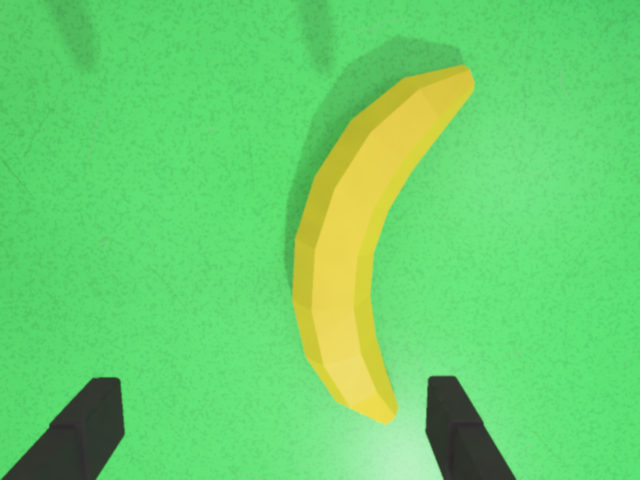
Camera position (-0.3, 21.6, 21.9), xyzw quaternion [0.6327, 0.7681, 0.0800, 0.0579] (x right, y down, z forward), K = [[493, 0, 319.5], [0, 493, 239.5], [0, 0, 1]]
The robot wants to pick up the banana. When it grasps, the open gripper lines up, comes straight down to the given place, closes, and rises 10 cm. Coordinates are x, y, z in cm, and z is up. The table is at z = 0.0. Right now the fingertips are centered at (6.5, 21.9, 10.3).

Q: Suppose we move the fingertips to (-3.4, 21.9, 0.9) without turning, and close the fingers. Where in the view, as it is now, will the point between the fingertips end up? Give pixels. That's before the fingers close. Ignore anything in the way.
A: (337, 67)

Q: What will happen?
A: A finger hits the banana on the way in.

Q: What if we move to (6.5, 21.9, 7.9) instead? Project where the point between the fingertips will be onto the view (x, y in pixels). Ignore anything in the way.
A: (281, 365)

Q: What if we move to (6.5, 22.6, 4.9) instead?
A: (306, 331)

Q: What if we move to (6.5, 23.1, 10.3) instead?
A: (320, 413)

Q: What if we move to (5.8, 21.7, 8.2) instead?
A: (277, 347)

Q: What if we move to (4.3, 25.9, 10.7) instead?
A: (451, 361)

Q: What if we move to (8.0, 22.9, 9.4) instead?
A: (305, 443)

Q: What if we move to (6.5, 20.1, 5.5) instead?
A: (235, 325)
